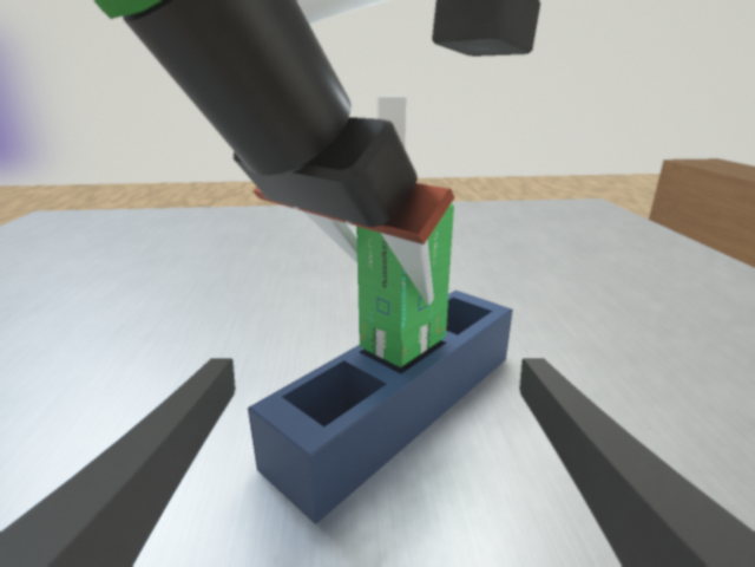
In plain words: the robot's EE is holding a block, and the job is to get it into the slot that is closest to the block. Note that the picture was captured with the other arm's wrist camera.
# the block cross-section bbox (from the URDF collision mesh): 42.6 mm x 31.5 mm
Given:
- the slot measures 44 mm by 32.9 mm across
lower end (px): [403, 342]
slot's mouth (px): [403, 347]
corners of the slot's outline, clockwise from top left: [358, 352], [405, 324], [447, 342], [401, 374]
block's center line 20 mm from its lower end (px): [403, 313]
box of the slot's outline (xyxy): [358, 324, 447, 374]
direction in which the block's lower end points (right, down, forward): [0.00, 0.91, 0.41]
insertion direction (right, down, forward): [0.00, 0.91, 0.41]
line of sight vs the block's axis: 58°
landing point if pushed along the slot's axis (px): [402, 346]
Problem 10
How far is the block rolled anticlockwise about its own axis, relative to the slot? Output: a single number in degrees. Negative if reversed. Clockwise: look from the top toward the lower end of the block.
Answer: 0
